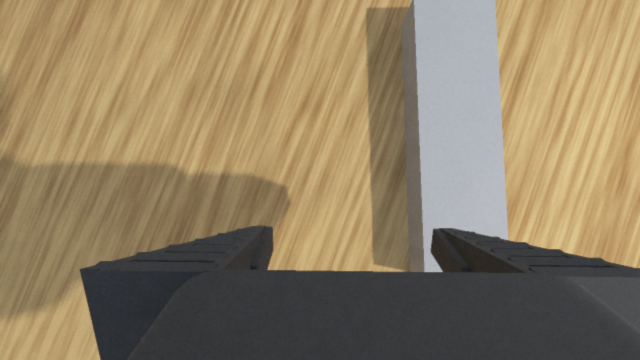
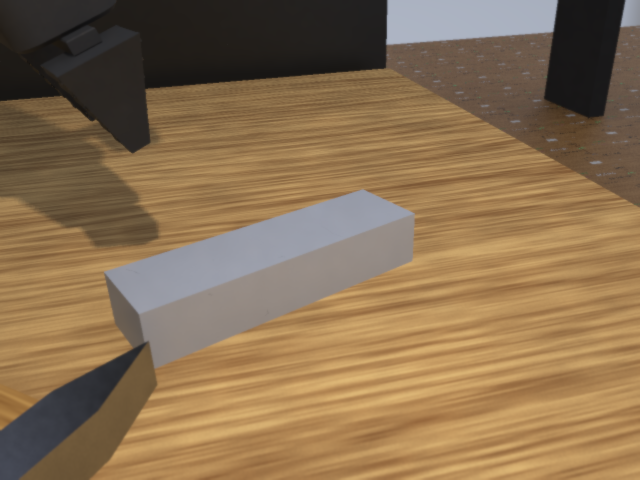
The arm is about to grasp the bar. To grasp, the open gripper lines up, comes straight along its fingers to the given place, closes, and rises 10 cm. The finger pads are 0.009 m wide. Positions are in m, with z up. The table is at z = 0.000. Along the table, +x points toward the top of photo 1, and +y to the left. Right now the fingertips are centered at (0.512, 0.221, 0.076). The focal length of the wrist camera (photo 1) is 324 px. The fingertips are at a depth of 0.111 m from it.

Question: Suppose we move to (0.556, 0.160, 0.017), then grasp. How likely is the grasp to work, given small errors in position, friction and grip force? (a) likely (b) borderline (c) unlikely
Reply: a
